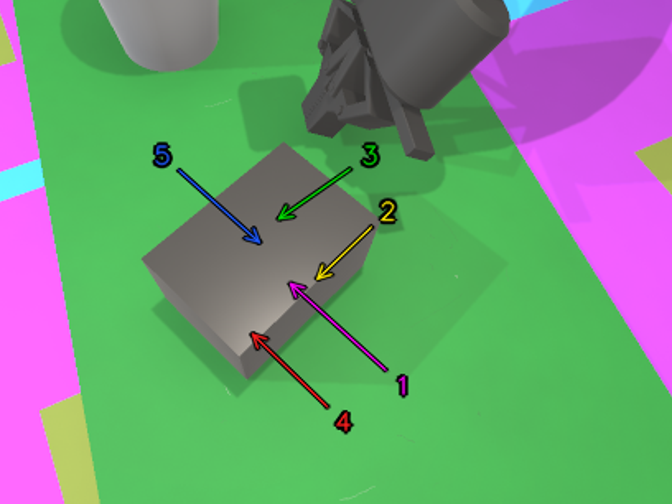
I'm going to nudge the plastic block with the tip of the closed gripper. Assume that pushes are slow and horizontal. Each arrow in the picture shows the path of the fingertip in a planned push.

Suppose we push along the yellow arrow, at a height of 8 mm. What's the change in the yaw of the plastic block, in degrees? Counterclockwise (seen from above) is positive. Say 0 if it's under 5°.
-23
